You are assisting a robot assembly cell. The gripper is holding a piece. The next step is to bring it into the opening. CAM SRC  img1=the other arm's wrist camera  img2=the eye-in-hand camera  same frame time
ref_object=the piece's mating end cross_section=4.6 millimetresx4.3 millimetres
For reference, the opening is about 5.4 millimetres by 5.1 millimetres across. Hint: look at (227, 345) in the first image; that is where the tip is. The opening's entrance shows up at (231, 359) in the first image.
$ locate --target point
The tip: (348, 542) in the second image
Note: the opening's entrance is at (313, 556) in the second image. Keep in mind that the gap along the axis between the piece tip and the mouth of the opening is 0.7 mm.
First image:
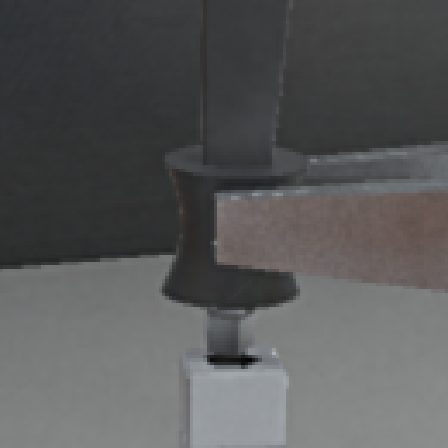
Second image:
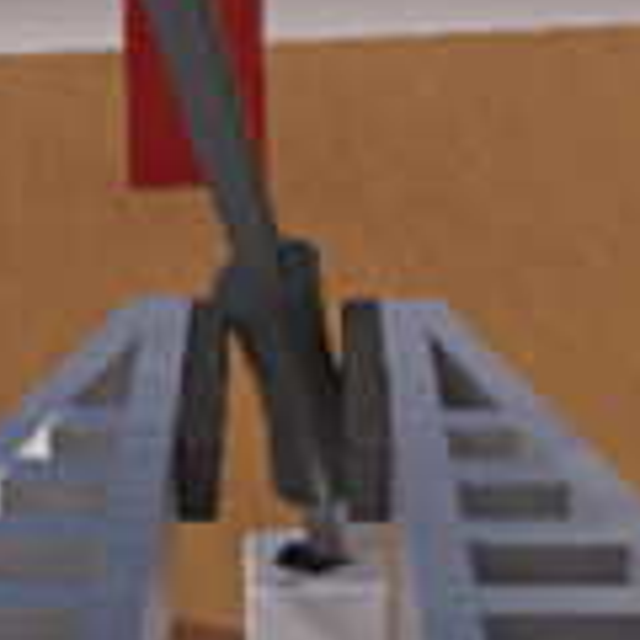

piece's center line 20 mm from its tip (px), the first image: (238, 139)
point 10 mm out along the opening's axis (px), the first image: (232, 248)
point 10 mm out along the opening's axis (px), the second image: (310, 401)
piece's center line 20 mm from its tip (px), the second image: (256, 245)
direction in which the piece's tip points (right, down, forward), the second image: [0.28, 0.94, 0.17]
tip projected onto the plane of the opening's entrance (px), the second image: (349, 554)
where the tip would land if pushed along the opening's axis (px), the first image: (227, 352)

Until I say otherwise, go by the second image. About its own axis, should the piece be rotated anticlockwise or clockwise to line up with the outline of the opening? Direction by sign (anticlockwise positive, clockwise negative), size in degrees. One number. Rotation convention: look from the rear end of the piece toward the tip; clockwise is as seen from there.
3

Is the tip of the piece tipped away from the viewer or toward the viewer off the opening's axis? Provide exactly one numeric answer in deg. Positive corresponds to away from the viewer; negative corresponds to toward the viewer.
1

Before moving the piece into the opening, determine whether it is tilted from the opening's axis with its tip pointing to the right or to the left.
right

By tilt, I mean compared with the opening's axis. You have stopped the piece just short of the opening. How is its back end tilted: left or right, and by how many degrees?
Left, 15°

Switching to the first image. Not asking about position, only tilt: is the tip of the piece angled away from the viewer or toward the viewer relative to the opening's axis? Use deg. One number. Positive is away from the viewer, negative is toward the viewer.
15

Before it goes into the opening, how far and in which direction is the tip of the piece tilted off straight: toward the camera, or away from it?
15° away from the camera
